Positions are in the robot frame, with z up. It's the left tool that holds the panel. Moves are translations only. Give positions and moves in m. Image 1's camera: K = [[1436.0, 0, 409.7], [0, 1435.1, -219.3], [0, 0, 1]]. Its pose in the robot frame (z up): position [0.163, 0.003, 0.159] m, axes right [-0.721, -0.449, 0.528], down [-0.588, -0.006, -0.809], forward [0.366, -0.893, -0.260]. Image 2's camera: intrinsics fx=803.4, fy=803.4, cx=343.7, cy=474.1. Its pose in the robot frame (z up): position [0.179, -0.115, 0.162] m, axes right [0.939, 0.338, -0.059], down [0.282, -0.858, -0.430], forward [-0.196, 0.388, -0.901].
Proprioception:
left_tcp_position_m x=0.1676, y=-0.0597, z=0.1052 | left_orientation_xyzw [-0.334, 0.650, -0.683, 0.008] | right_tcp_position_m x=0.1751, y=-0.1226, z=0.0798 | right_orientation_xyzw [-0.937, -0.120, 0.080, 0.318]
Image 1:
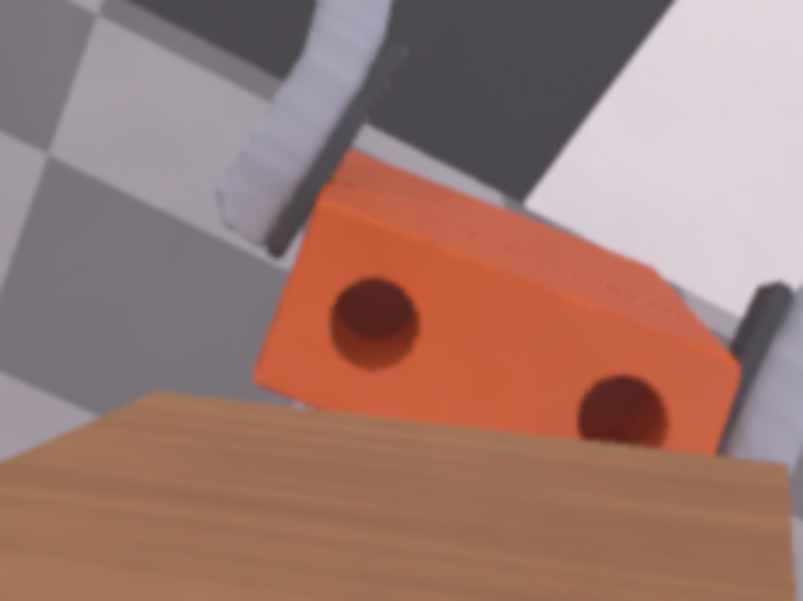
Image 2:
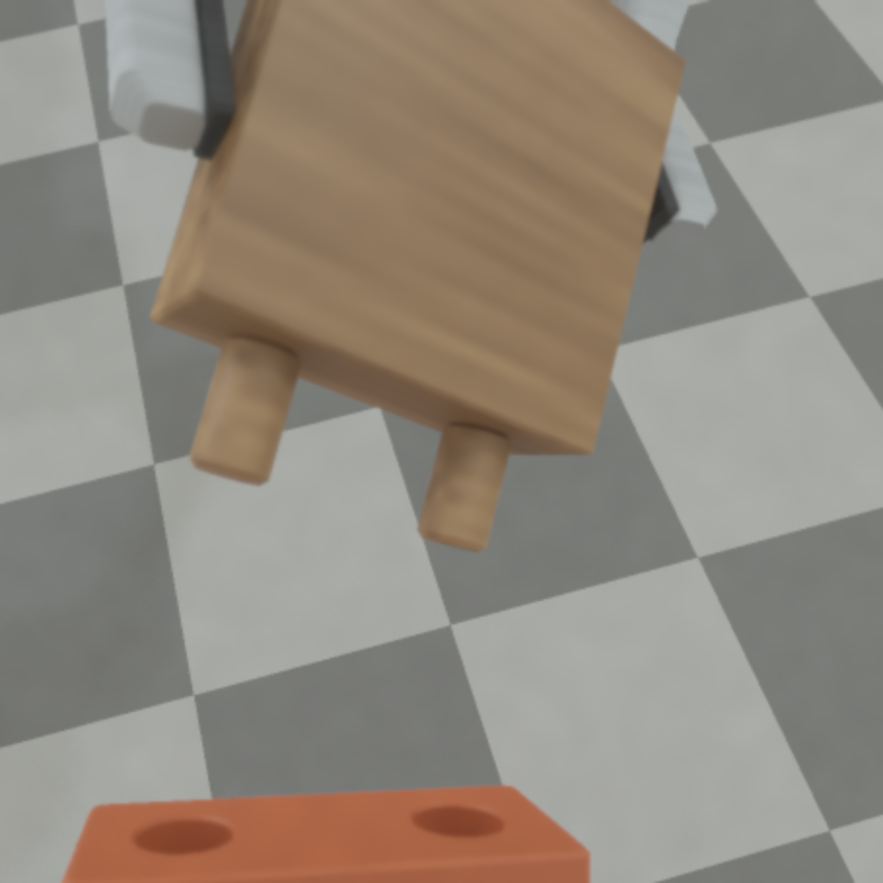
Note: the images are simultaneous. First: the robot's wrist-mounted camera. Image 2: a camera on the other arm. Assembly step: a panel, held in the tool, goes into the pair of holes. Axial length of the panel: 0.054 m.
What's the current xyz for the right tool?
x=0.1751, y=-0.1226, z=0.0798
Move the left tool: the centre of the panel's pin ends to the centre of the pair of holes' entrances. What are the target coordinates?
x=0.1741, y=-0.0846, z=0.0976
